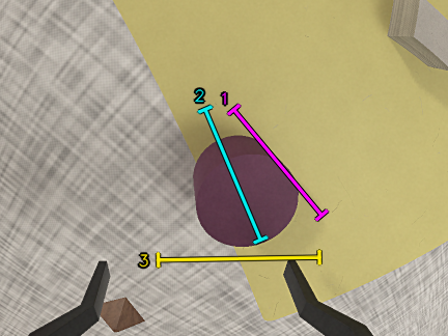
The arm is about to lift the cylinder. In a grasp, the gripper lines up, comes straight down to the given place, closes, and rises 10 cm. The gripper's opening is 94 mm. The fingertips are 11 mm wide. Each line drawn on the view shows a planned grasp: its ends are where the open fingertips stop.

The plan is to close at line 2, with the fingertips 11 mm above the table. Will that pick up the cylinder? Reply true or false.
true
